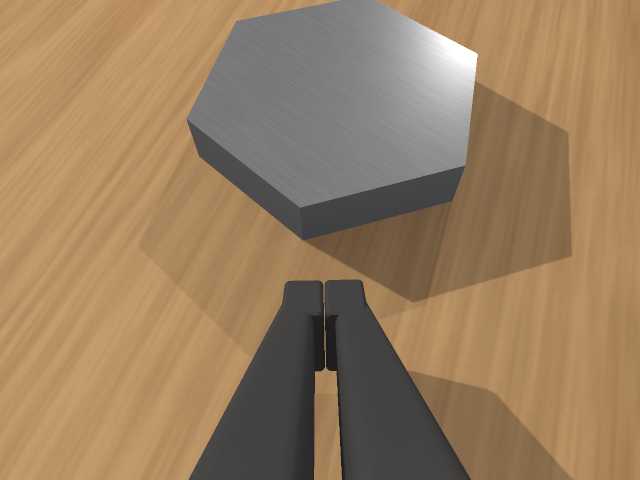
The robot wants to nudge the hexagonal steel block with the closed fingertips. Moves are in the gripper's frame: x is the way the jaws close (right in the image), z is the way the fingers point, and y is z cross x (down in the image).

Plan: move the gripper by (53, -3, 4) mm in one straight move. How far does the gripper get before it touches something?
All the way
